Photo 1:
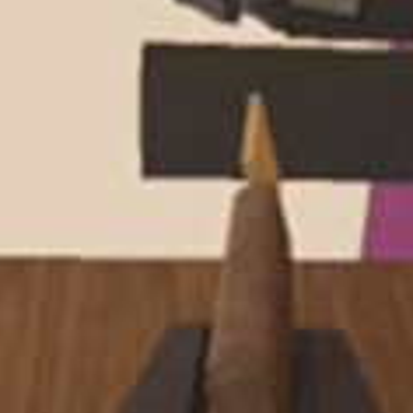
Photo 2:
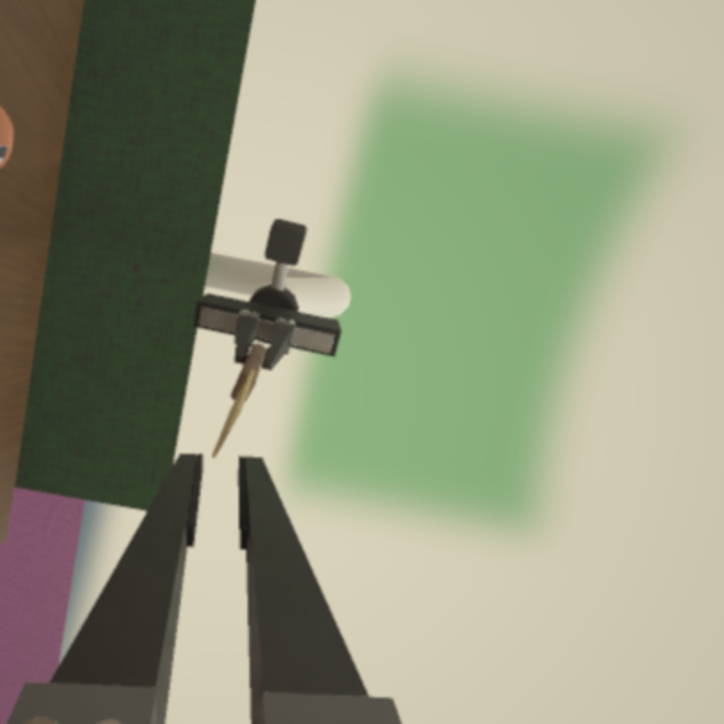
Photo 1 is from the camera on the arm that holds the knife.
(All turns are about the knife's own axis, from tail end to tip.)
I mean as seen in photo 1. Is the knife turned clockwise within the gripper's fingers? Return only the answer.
no
